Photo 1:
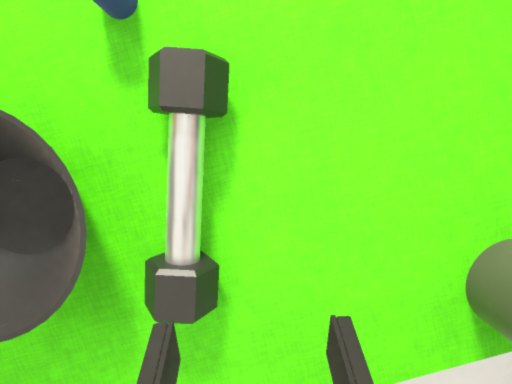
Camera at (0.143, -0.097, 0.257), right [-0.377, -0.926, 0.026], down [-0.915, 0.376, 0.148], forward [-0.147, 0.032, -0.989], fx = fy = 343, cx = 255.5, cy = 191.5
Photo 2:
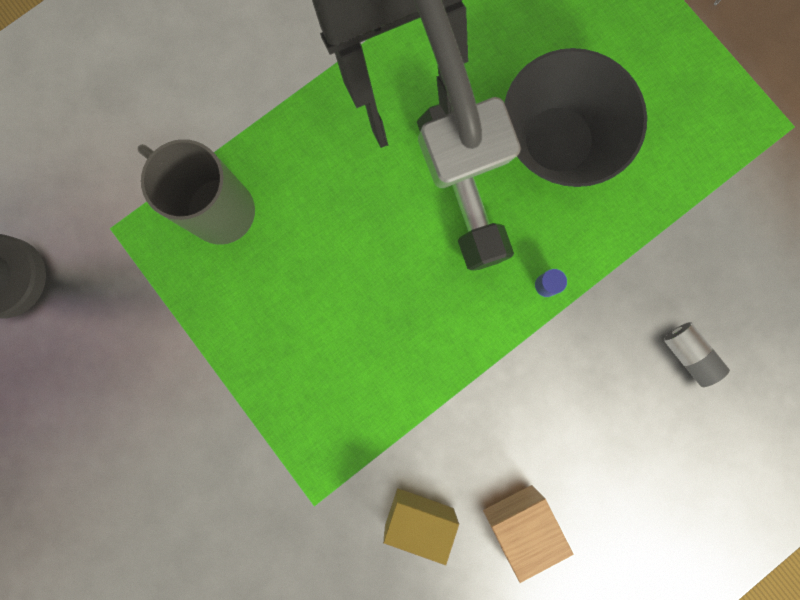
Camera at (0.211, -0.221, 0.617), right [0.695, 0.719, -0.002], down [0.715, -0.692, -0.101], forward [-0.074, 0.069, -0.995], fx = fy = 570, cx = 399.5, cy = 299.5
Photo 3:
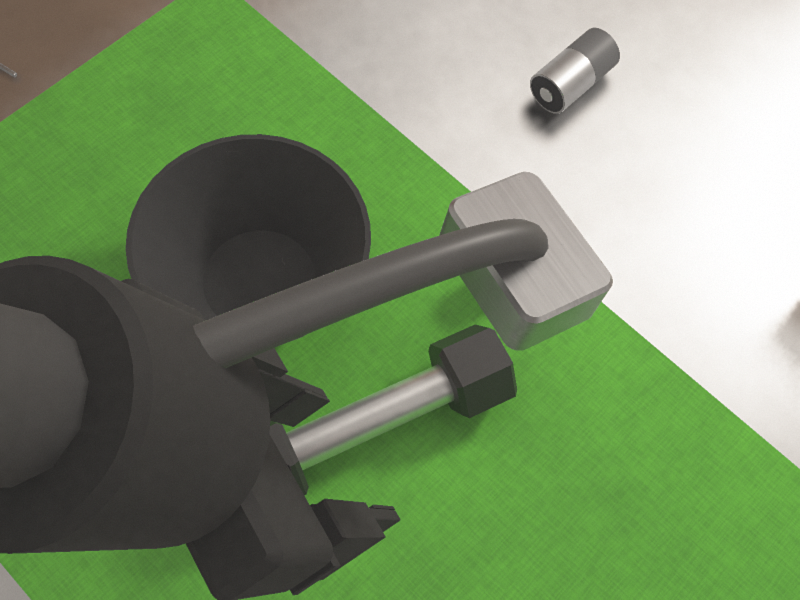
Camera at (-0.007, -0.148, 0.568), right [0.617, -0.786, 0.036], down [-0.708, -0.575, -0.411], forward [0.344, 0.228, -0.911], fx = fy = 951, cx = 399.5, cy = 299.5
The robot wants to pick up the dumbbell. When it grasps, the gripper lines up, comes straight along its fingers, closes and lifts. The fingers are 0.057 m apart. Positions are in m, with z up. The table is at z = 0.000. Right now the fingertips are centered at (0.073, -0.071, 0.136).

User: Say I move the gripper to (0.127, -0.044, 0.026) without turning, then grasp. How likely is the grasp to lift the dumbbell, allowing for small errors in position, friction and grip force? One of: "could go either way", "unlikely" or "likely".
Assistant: could go either way

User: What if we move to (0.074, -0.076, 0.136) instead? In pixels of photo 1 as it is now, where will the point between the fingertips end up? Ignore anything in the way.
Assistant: (263, 330)

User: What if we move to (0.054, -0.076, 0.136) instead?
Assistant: (282, 376)
